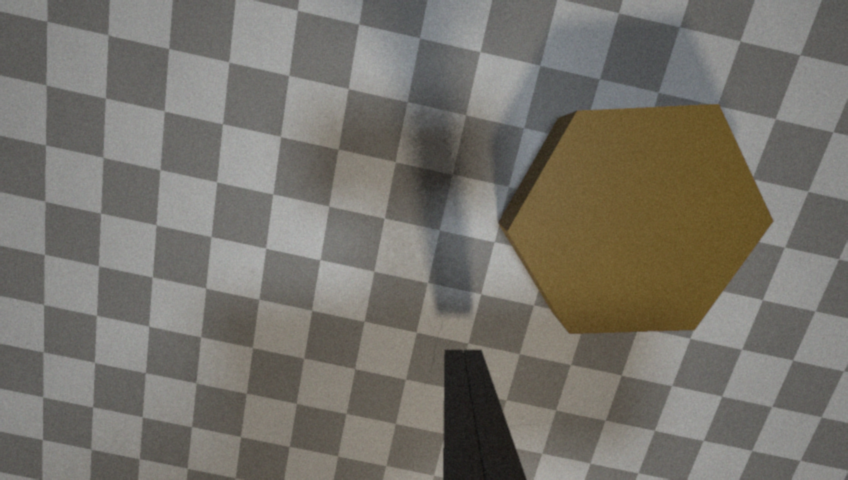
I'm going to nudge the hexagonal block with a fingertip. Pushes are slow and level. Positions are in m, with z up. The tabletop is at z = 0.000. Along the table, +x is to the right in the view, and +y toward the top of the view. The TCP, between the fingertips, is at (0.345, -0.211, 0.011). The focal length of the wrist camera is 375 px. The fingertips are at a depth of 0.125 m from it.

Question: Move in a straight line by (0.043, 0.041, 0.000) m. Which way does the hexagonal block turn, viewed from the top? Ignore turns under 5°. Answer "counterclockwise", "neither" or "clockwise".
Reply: neither
